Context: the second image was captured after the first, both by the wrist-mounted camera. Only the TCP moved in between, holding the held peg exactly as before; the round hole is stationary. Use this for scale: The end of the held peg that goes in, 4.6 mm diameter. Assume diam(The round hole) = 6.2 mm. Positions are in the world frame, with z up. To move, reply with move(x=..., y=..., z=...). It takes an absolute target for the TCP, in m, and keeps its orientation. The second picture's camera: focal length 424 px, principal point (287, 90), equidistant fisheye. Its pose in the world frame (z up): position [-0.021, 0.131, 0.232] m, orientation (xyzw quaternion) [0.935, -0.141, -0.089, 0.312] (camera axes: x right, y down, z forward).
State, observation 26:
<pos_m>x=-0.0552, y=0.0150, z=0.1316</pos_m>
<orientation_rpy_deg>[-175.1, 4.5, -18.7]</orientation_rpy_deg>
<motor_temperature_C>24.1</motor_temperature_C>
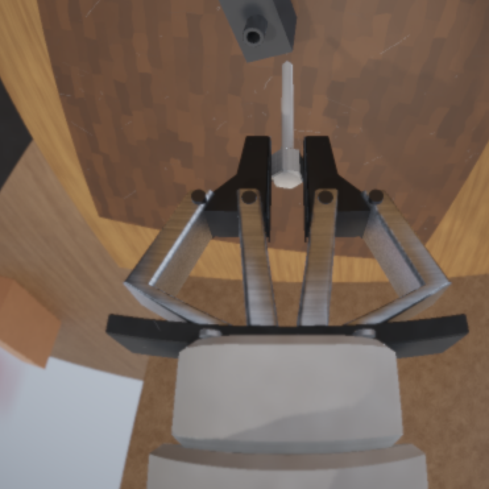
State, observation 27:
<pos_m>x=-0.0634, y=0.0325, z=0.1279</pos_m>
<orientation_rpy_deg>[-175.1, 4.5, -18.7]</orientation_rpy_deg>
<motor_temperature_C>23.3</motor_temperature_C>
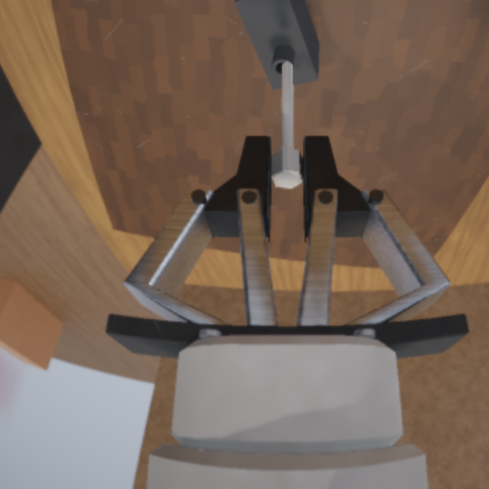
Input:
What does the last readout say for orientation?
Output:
[-175.1, 4.5, -18.7]
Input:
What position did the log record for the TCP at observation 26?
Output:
x=-0.0552, y=0.0150, z=0.1316
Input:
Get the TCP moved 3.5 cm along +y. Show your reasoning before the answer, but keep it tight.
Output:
Now at x=-0.0634, y=0.0325, z=0.1279
Move by x=0.0000, y=0.0350, z=0.0000
x: -0.0634 + 0.0000 = -0.0634
y: 0.0325 + 0.0350 = 0.0675
z: 0.1279 + 0.0000 = 0.1279
Final answer: move(x=-0.0634, y=0.0675, z=0.1279)
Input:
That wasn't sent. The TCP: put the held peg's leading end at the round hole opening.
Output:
move(x=-0.0681, y=0.0273, z=0.1238)
